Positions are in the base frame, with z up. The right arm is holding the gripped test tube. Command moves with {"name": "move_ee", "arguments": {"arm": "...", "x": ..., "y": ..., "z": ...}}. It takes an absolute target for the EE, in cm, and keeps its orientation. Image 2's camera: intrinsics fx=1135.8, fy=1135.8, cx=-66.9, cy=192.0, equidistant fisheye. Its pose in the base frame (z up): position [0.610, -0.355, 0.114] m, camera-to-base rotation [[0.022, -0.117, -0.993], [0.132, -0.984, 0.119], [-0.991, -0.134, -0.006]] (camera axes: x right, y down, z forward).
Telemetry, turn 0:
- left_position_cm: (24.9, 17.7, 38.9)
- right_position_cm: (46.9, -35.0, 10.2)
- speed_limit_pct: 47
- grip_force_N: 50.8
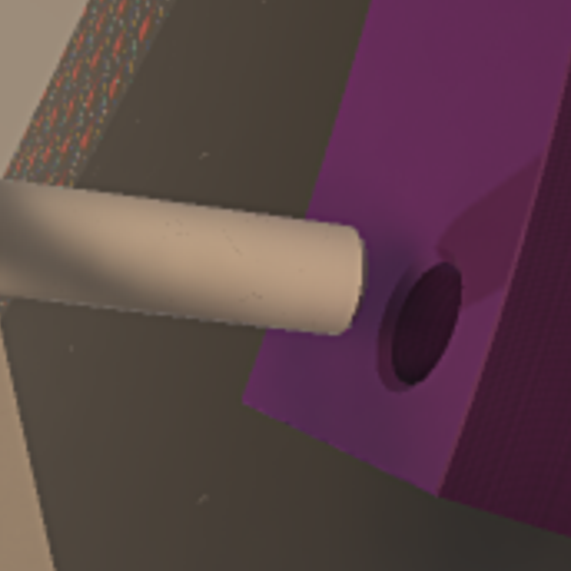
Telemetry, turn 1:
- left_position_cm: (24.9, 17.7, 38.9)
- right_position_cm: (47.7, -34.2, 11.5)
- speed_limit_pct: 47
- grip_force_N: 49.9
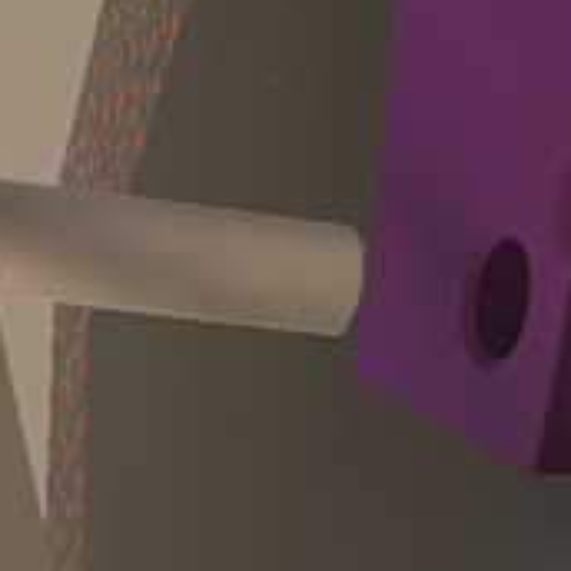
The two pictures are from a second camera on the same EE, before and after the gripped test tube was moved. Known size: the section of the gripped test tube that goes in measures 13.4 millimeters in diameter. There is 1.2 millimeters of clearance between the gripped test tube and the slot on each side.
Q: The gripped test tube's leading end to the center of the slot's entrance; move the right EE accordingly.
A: {"name": "move_ee", "arguments": {"arm": "right", "x": 47.7, "y": -34.2, "z": 9.4}}
